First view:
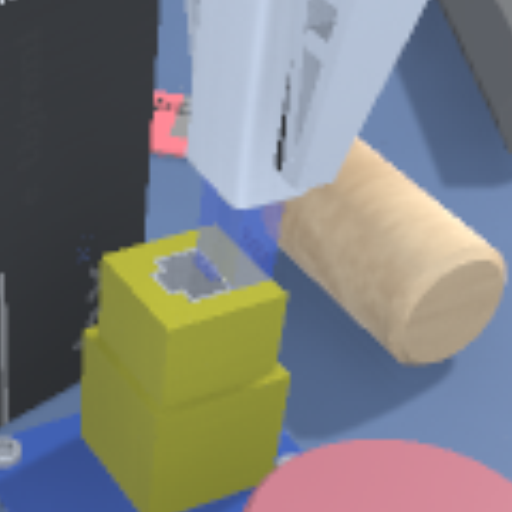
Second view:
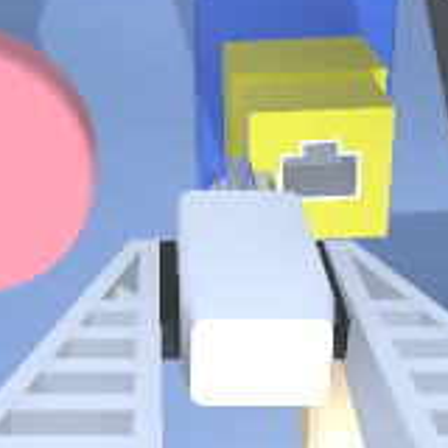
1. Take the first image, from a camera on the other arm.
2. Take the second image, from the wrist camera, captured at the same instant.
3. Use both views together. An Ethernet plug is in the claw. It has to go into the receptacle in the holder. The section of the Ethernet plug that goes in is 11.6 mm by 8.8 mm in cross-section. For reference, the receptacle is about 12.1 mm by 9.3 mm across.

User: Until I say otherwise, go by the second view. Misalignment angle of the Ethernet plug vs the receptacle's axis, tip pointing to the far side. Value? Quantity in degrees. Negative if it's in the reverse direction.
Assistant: 0
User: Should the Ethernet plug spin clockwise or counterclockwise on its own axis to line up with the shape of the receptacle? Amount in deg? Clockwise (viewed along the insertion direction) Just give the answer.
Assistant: Counterclockwise, 3 deg
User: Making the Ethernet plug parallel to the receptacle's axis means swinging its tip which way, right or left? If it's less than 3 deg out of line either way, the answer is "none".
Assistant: none
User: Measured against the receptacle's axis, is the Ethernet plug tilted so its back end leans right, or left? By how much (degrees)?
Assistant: 0 deg
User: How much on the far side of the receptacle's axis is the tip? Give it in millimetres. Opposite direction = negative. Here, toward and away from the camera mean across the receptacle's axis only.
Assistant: -6.8
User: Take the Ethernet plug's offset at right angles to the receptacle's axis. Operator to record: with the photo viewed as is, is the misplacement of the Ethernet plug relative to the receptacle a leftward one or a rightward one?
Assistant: Leftward
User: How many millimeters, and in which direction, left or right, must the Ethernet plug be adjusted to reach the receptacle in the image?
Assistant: 14.0 mm, right
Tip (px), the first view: (234, 265)
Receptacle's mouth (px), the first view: (193, 274)
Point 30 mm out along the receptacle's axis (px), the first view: (210, 103)
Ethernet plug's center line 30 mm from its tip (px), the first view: (258, 75)
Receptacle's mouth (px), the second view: (319, 176)
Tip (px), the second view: (231, 190)
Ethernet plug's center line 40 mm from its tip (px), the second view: (253, 318)
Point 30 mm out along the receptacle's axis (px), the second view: (351, 254)
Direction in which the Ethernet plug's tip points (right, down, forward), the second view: [0.01, -0.44, 0.90]
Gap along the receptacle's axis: 11.9 mm
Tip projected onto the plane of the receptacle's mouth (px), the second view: (226, 164)
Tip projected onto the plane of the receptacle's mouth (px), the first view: (225, 329)
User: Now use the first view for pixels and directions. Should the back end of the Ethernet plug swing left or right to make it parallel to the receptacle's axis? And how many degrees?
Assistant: 0 deg
